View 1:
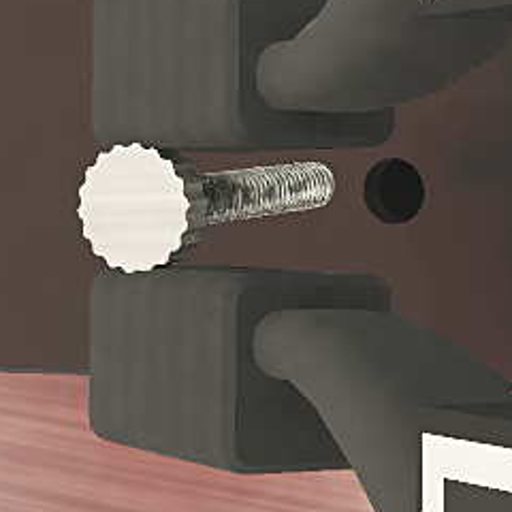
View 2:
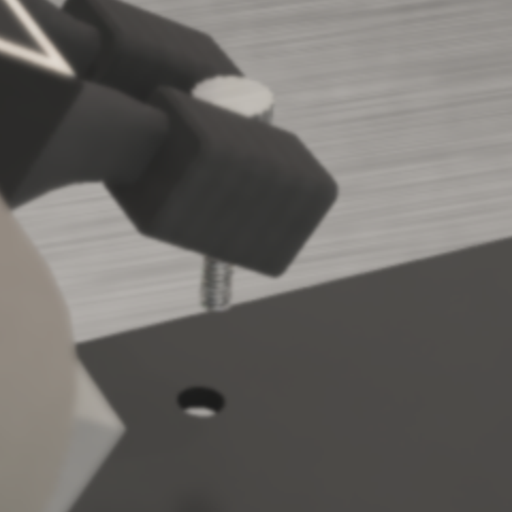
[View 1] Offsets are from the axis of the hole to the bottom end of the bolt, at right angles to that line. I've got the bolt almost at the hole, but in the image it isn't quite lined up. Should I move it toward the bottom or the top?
bottom

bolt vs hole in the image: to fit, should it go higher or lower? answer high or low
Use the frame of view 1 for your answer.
low

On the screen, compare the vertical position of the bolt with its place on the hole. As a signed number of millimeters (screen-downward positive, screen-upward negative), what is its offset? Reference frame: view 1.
-1.1 mm
